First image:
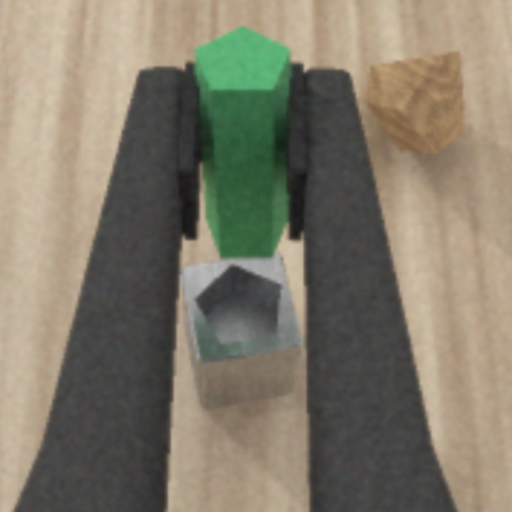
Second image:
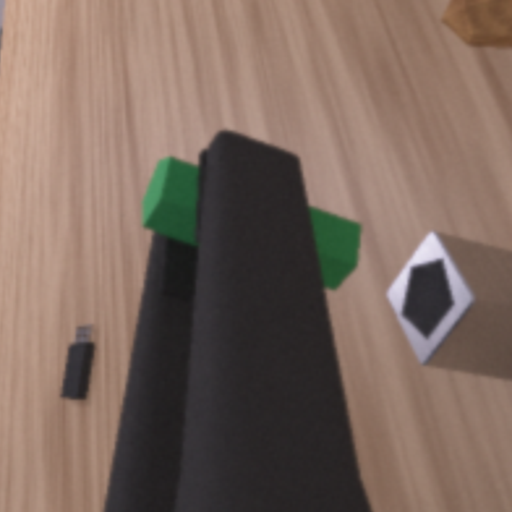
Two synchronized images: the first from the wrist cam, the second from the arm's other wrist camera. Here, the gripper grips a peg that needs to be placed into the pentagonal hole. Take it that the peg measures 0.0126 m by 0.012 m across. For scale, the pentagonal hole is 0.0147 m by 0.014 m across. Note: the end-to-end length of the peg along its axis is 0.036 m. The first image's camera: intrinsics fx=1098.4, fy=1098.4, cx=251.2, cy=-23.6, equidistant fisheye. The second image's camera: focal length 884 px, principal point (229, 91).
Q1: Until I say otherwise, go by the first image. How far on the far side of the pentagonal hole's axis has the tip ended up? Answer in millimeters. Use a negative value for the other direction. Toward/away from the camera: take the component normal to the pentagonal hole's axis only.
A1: +5.0

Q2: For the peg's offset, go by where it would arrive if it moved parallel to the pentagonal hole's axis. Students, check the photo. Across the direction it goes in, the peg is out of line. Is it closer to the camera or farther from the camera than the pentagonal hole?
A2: Farther

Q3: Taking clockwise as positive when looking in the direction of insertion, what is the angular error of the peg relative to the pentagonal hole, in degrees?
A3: 12°

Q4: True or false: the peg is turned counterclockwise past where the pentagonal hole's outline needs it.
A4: False

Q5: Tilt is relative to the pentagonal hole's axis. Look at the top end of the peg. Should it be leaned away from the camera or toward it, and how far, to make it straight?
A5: Toward the camera, 10 degrees

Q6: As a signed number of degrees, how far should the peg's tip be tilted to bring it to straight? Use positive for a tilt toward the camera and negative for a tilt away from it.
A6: -10°

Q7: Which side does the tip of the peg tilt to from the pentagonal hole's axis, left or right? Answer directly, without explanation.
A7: Right

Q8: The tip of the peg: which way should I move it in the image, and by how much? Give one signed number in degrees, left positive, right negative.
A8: 3°

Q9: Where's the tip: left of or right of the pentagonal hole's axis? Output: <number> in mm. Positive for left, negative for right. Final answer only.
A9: -0.3
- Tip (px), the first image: (246, 230)
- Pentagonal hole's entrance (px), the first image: (240, 304)
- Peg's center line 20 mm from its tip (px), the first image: (244, 143)
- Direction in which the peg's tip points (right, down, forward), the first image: [0.01, 0.77, 0.63]
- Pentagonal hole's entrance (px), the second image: (426, 296)
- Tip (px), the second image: (344, 254)
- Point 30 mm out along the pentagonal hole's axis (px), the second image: (284, 265)
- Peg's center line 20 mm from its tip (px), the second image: (241, 218)
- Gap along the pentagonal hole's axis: 17.0 mm
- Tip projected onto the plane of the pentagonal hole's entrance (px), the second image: (420, 271)
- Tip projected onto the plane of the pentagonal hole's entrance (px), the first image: (244, 277)

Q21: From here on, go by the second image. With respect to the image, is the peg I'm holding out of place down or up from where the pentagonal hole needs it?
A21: up

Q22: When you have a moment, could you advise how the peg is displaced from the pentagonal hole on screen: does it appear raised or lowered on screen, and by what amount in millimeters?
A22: Raised, 4.1 mm

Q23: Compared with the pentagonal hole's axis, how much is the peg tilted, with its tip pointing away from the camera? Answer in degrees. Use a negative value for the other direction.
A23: -8
